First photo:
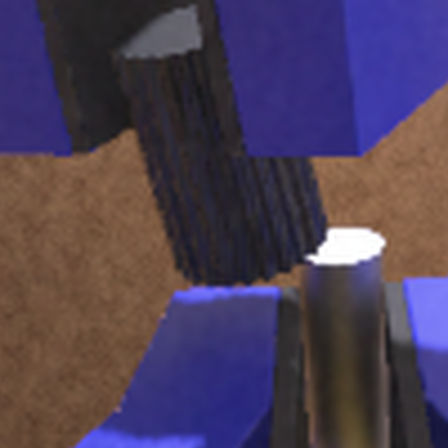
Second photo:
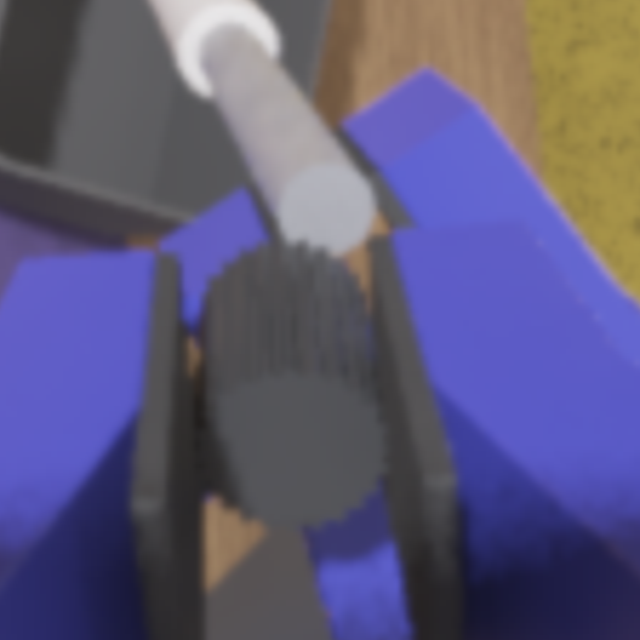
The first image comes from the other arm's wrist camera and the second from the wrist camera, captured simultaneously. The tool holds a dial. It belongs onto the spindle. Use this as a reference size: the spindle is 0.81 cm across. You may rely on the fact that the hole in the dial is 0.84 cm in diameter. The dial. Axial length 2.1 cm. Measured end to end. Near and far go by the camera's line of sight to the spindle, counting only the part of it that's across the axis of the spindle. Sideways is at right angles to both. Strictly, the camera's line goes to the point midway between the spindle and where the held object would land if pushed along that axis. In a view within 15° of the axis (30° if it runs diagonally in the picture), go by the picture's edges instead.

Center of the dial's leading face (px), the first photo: (253, 248)
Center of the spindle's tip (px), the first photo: (339, 245)
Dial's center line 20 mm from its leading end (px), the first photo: (194, 41)
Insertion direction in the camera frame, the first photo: [0.05, 0.98, 0.21]
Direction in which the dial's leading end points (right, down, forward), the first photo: [0.23, 0.94, 0.25]
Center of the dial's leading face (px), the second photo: (283, 312)
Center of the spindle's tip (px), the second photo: (326, 210)
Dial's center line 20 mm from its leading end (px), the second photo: (291, 443)
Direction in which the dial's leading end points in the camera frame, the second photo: [-0.02, -0.24, 0.97]
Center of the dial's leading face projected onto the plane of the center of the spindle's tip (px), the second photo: (279, 303)
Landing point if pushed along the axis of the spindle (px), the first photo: (254, 270)
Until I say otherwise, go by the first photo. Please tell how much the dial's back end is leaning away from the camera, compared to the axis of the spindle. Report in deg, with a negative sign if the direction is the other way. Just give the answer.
-2
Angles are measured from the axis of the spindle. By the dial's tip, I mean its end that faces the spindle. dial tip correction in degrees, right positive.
-10
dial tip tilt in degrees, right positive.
10
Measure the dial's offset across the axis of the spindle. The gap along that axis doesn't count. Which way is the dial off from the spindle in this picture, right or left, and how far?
Left, 7.8 mm
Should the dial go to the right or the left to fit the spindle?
It should go to the right.
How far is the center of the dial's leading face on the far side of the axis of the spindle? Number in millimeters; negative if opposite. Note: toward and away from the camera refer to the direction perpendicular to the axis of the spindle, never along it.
-4.4
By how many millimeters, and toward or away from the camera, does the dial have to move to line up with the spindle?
4.4 mm away from the camera.
